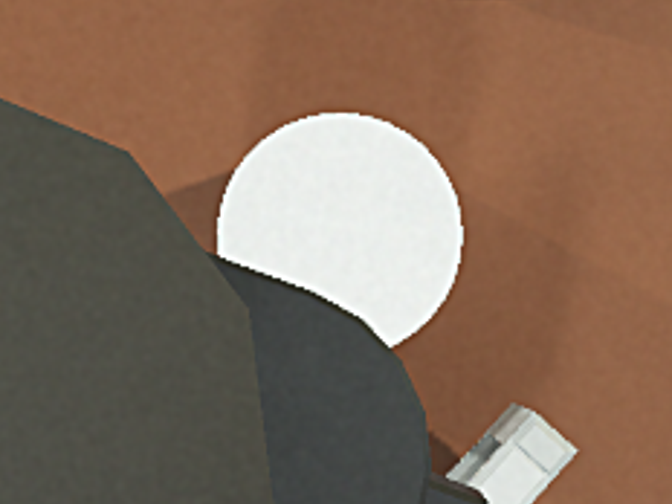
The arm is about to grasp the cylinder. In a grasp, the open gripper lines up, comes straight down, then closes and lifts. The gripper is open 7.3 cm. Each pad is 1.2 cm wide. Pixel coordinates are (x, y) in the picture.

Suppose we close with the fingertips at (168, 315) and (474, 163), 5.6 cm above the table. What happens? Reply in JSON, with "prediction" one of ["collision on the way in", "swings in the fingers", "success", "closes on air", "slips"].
{"prediction": "success"}
